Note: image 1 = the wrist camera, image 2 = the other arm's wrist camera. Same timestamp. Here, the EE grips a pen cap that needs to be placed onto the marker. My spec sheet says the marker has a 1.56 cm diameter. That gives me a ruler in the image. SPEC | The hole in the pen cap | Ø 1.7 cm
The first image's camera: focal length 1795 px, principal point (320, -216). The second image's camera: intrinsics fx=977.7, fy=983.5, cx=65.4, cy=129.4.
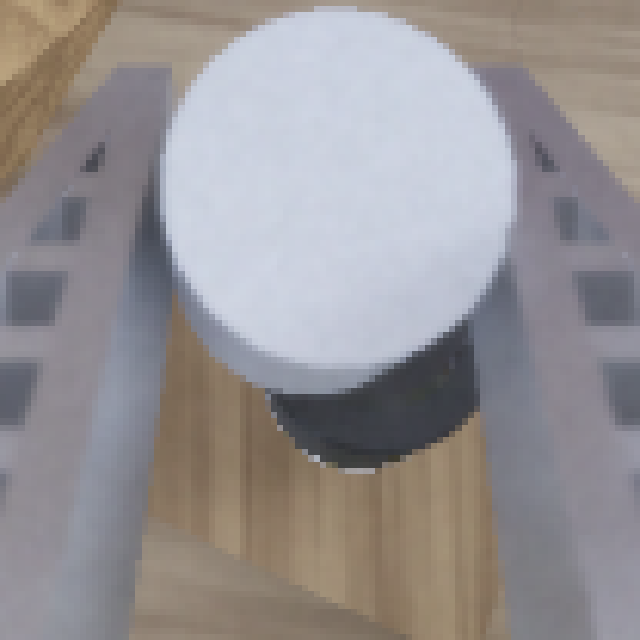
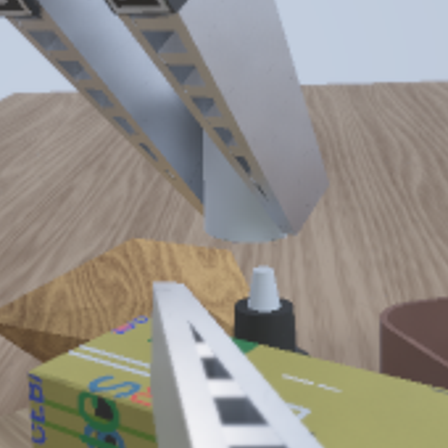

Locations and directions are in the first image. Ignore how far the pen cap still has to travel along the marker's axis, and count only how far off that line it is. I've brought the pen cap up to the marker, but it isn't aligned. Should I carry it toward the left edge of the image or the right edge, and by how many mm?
The right edge, 6.9 mm
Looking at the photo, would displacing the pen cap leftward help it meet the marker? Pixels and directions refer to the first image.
No
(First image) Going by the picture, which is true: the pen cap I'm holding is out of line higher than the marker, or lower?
higher
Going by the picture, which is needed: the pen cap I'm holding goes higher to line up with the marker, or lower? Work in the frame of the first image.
lower
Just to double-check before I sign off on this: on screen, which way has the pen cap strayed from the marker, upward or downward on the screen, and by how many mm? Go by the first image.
Upward, 2.4 mm
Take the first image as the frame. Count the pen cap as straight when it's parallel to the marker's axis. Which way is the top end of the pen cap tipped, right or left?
It's tipped right.
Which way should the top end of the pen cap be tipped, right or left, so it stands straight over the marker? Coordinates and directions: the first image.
It should be tipped left.
